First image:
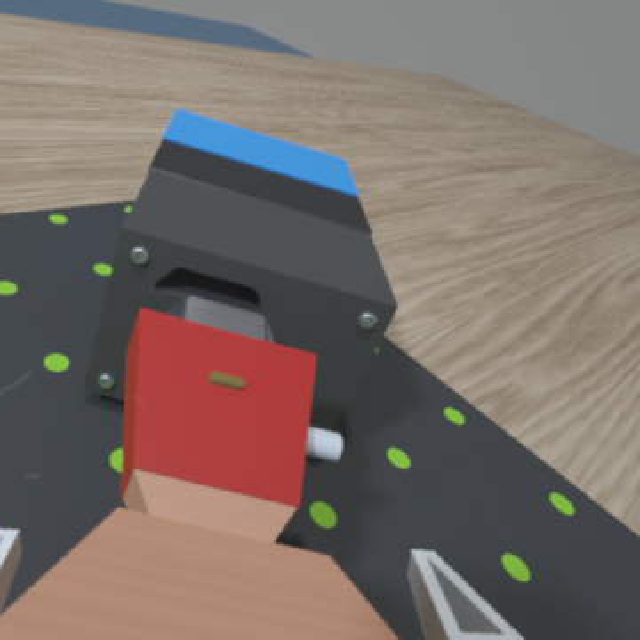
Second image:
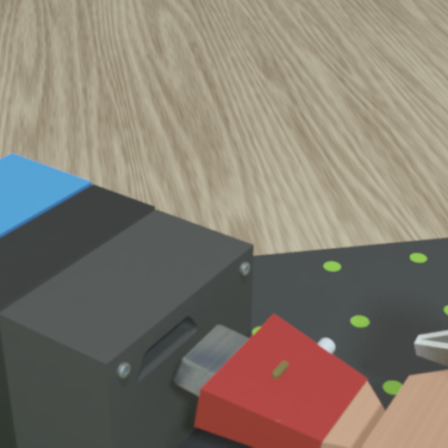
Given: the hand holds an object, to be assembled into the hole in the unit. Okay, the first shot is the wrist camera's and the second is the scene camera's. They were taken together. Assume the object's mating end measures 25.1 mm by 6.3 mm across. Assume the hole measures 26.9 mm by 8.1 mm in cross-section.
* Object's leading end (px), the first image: [223, 314]
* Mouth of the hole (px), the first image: [212, 291]
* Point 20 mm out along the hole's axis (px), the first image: [205, 345]
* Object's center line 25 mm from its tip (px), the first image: [216, 407]
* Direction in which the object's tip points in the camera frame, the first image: [0.07, -0.54, 0.84]
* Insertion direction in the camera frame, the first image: [0.07, -0.43, 0.90]
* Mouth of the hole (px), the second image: [167, 344]
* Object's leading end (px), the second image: [199, 348]
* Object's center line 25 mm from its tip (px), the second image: [280, 390]
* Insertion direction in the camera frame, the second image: [-0.86, -0.29, 0.42]
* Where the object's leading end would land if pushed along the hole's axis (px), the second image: [174, 337]
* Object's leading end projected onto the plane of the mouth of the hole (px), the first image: [225, 294]
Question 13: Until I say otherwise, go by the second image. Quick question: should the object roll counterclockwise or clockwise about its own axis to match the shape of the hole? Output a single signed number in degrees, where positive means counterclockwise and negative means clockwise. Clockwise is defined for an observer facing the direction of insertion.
1
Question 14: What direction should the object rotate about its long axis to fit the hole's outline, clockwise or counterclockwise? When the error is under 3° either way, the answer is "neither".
neither
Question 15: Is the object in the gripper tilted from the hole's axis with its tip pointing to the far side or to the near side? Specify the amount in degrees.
Near side, 7°
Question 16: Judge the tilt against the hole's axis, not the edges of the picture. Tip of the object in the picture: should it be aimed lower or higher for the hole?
lower
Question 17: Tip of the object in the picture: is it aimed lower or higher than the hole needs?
higher
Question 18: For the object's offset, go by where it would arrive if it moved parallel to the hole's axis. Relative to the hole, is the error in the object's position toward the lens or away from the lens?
Away from the lens
